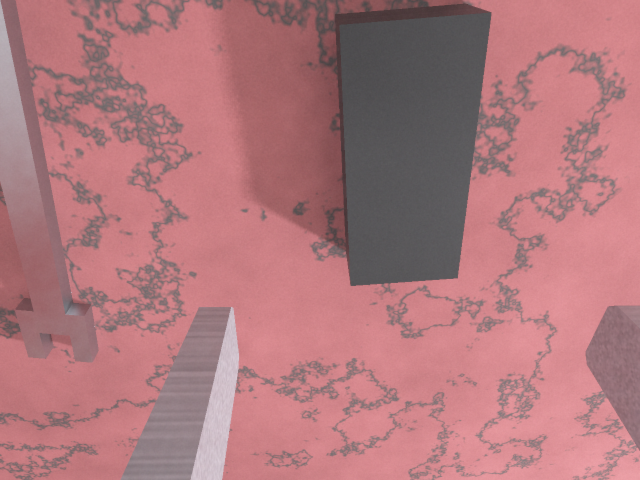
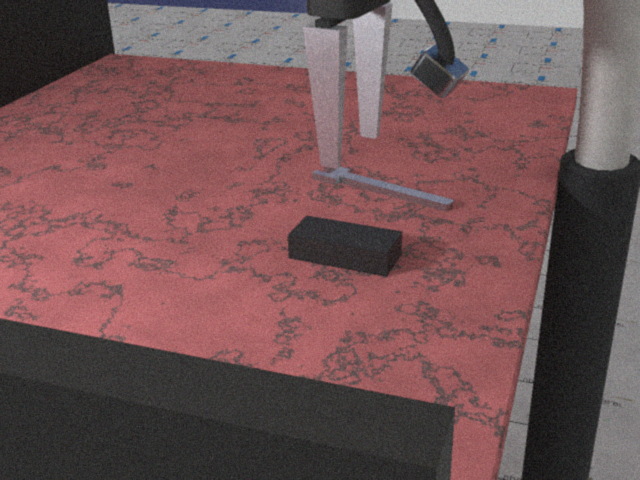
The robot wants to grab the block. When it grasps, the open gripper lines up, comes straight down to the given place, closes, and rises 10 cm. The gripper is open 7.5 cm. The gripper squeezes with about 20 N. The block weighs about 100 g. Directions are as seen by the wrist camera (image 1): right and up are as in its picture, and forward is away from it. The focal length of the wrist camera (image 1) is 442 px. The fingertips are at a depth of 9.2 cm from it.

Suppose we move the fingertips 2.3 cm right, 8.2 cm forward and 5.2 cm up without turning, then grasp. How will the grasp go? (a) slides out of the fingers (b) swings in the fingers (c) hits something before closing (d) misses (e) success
e

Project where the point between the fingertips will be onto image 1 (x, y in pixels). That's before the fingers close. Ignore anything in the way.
(429, 155)
